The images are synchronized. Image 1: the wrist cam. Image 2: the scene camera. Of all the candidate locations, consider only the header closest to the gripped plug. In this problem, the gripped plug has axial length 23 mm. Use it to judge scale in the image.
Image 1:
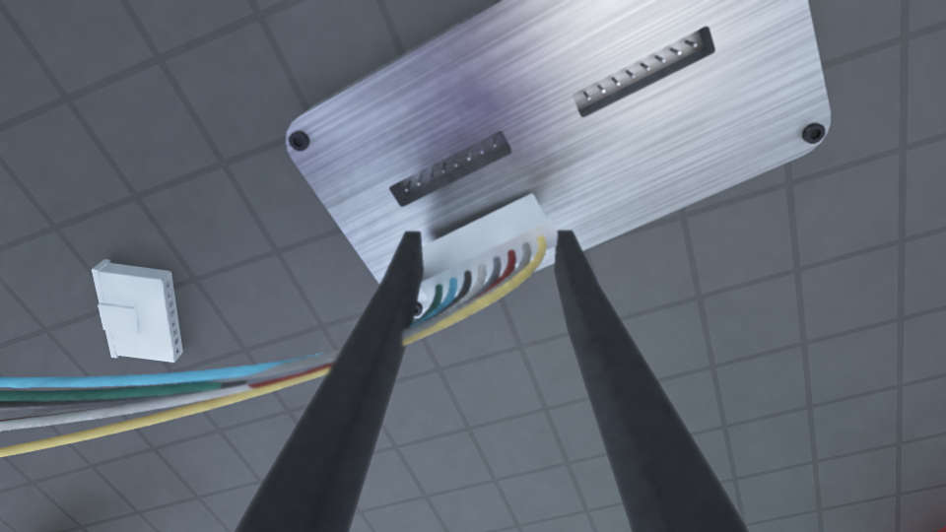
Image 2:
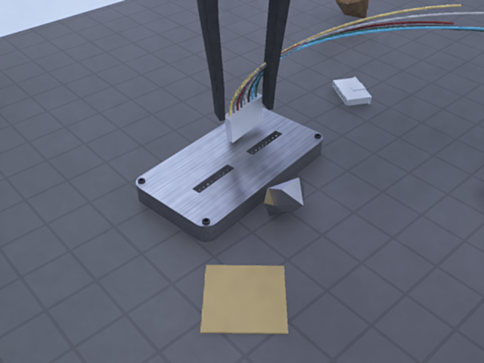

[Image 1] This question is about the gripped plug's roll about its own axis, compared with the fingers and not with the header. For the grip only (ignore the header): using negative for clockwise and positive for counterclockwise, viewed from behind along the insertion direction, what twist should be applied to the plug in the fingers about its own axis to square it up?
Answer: -25°

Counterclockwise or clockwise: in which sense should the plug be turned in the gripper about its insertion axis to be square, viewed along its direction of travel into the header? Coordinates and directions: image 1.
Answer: Clockwise

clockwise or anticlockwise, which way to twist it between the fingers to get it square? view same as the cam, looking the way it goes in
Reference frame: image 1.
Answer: clockwise

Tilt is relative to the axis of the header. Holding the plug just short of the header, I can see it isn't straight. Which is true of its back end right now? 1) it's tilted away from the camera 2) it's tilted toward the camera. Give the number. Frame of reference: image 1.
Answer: 2

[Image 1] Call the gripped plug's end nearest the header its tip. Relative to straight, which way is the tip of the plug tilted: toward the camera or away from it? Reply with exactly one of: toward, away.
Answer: away

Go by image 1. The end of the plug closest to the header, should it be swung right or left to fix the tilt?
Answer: It should be swung right.

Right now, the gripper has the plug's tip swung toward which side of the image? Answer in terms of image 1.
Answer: Left

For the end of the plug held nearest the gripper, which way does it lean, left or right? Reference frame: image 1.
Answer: right

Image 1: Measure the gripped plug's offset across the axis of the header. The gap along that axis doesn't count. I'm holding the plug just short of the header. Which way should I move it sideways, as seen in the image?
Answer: Left.

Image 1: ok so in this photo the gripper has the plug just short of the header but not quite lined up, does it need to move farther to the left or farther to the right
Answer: farther to the left

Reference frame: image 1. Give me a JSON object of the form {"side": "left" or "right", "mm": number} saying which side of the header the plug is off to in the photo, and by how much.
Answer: {"side": "right", "mm": 10.8}

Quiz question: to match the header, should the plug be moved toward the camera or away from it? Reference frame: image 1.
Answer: Toward it

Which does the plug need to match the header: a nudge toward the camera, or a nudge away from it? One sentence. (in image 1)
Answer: It needs a nudge toward the camera.

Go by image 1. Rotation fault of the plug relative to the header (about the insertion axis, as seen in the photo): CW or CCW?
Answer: CW
